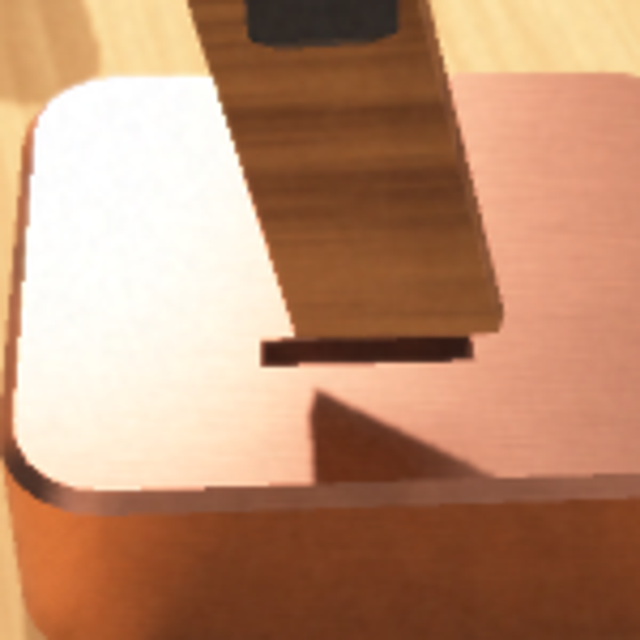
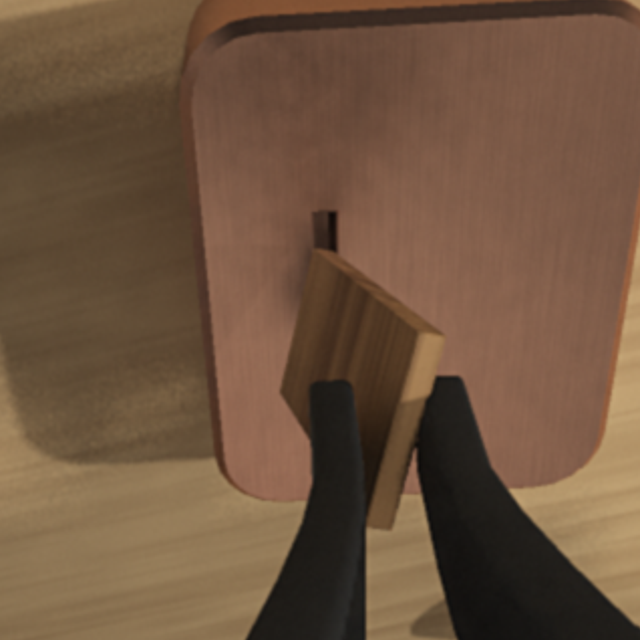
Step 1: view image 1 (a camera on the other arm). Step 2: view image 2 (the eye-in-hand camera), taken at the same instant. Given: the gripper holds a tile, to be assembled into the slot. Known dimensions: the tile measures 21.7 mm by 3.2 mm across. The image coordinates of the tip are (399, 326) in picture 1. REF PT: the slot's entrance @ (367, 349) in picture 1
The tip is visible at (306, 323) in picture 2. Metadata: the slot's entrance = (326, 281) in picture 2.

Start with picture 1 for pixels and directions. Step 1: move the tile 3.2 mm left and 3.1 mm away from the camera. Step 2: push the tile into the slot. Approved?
Not yet. Tilt the tile's back end 16° right and 8° towards the camera, pivoting on its tip. Turn it 17° counterclockwise, as seen from its back end. Then make that move, and guide it straight in.
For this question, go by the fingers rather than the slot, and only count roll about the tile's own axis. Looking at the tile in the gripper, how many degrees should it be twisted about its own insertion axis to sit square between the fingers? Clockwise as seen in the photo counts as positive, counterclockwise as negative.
-16°
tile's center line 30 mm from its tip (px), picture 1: (329, 79)
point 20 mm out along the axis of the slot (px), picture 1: (374, 213)
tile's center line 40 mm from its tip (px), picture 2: (387, 415)
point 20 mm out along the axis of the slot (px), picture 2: (337, 351)
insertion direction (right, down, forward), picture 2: [-0.04, -0.56, 0.82]
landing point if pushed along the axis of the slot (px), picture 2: (303, 299)
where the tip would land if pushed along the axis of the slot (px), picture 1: (395, 373)
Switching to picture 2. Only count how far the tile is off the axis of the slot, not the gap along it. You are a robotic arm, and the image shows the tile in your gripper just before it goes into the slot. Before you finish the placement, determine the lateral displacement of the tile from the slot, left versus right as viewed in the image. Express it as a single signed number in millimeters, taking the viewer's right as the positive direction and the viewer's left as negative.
-3.7 mm
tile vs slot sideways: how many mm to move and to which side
3.7 mm, right
